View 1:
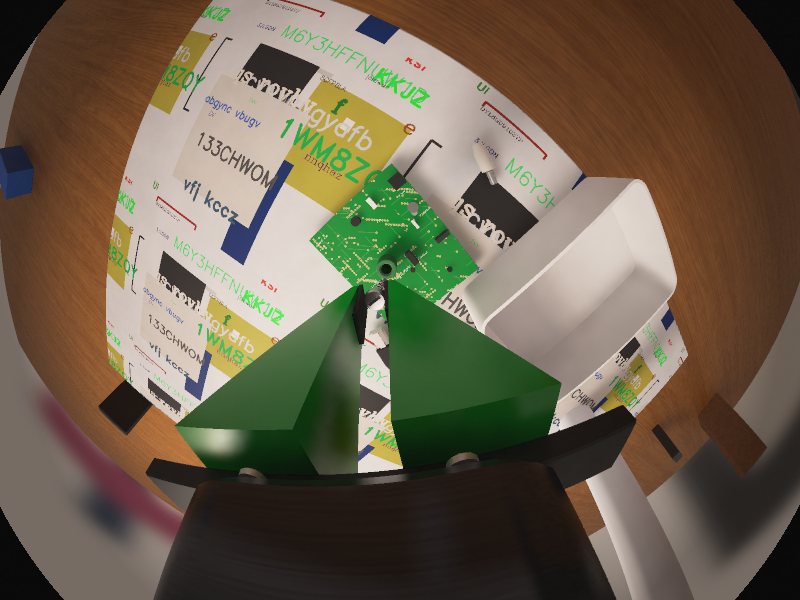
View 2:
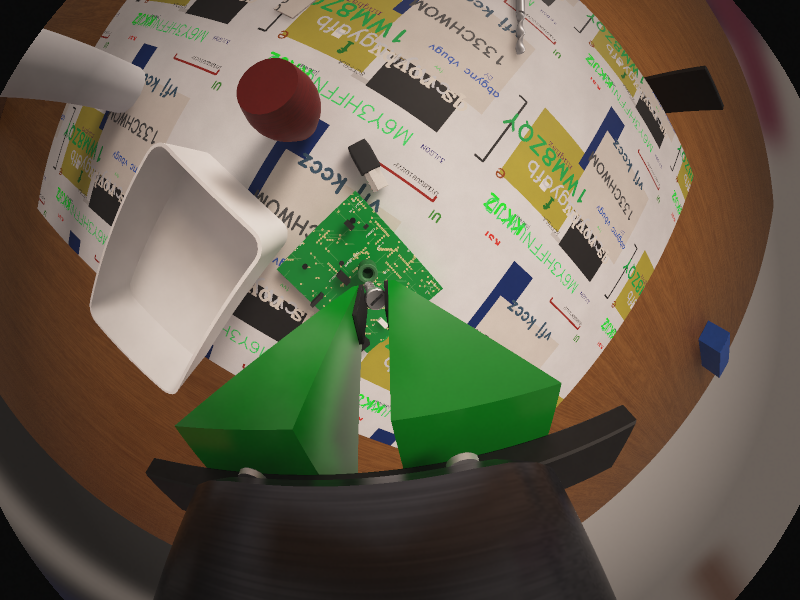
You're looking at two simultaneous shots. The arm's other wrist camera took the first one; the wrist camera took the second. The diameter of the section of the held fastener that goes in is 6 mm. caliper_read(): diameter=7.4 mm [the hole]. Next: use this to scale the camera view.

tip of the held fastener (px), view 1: [383, 282]
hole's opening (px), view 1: [386, 269]
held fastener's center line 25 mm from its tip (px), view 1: [375, 299]
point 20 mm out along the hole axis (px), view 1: [384, 278]
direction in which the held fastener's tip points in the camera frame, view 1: [0.13, -0.41, 0.90]
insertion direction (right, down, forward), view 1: [0.01, -0.39, 0.92]
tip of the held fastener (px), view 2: [368, 285]
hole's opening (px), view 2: [367, 273]
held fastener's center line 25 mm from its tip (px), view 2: [375, 299]
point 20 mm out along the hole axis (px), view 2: [368, 282]
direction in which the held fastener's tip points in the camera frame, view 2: [-0.25, -0.32, 0.92]
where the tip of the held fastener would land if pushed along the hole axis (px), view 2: [367, 273]
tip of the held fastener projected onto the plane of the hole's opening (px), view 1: [386, 269]
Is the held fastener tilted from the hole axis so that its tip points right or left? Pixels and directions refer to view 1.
right
